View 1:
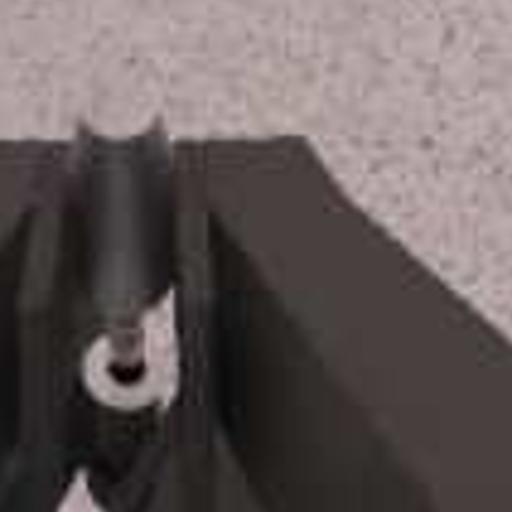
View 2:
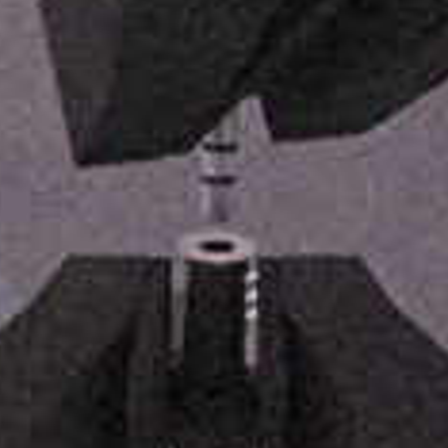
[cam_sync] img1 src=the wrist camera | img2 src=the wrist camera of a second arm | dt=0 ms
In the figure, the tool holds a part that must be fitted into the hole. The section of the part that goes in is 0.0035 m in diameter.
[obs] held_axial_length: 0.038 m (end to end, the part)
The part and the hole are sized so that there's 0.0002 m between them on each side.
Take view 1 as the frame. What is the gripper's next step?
It's lined up and straight, so slide it straight in.

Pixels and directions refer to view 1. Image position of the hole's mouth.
[127, 368]

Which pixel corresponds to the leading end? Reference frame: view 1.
[126, 352]

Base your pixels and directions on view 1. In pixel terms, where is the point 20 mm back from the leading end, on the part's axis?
[123, 236]

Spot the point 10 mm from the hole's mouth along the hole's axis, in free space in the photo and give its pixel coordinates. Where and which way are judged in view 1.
[125, 315]

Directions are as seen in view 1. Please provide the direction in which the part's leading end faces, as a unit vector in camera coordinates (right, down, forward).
[0.00, 0.66, 0.75]

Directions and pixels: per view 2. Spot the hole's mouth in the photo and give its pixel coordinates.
[217, 246]

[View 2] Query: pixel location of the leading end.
[217, 218]

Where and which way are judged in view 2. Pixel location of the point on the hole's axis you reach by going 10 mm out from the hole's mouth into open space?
[219, 156]

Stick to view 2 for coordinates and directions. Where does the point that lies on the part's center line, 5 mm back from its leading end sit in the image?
[219, 173]

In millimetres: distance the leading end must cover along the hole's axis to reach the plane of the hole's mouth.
3 mm

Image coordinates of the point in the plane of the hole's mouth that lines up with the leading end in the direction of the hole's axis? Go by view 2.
[217, 246]

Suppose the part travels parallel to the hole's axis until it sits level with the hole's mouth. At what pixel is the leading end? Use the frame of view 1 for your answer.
[127, 368]
